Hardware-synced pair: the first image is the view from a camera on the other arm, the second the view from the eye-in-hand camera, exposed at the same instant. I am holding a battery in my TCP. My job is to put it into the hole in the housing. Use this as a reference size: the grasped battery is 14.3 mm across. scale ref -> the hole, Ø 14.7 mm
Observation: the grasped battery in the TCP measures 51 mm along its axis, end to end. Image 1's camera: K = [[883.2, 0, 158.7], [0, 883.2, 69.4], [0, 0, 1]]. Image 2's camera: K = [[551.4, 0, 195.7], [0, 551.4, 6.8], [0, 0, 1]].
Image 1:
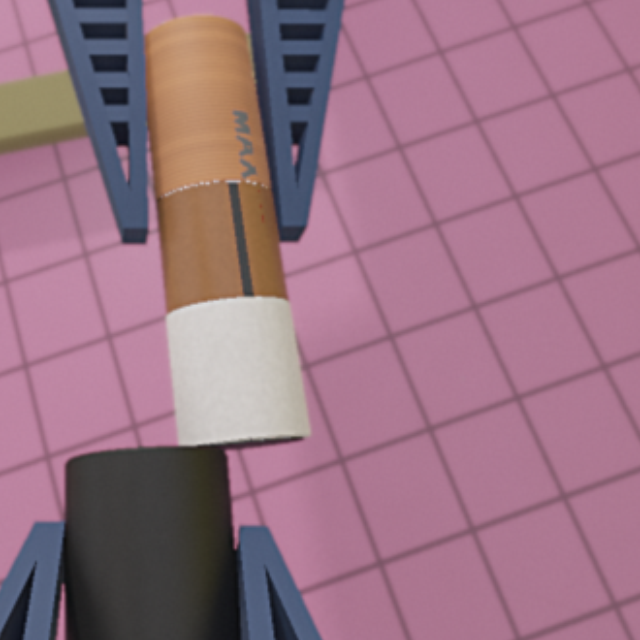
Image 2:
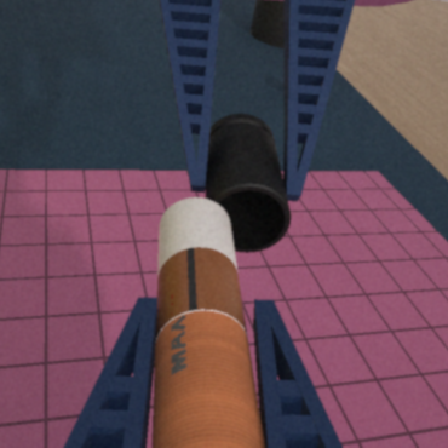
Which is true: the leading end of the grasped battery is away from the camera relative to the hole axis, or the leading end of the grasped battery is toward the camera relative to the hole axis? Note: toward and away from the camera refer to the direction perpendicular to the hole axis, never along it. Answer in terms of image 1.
away
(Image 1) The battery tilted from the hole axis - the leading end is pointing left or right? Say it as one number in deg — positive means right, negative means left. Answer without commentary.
2.4
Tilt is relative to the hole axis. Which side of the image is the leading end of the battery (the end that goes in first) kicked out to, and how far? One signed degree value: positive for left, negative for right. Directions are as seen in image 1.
-2.4°
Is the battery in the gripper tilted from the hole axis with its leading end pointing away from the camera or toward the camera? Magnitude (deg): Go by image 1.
3.5° away
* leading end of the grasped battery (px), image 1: [245, 446]
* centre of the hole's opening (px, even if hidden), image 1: [146, 456]
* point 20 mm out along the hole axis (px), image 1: [138, 270]
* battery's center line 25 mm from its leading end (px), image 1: [216, 221]
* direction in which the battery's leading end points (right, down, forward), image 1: [0.10, 0.89, -0.44]
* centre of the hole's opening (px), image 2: [248, 220]
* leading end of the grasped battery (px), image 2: [194, 227]
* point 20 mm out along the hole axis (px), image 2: [258, 304]
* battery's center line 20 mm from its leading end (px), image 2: [199, 307]
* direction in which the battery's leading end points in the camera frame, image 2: [-0.04, -0.28, 0.96]
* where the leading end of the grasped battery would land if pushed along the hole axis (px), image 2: [194, 224]
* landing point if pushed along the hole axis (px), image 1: [245, 452]
